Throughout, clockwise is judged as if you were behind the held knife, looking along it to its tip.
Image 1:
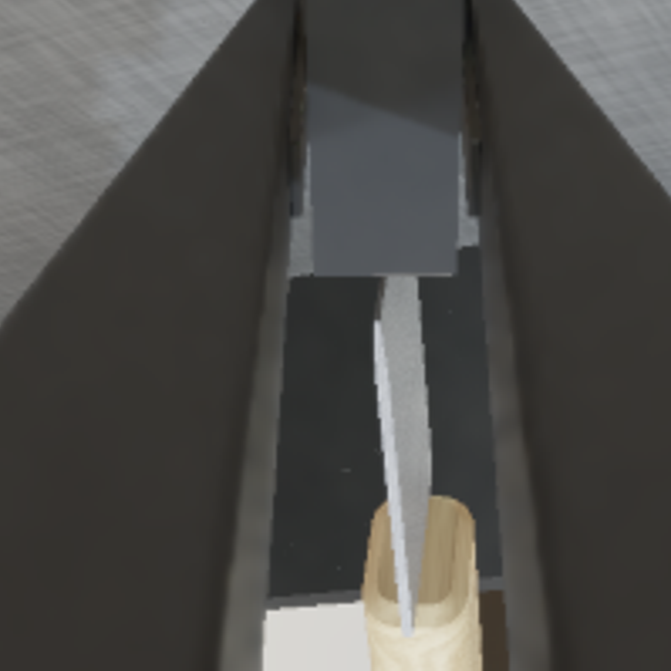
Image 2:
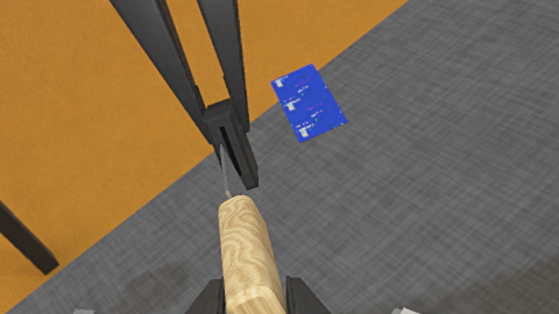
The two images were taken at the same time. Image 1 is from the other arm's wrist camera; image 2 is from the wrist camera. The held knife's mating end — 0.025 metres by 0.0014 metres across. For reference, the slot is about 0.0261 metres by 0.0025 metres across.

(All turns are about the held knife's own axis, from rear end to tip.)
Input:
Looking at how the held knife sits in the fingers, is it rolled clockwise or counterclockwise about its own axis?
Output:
counterclockwise
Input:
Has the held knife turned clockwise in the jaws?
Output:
no
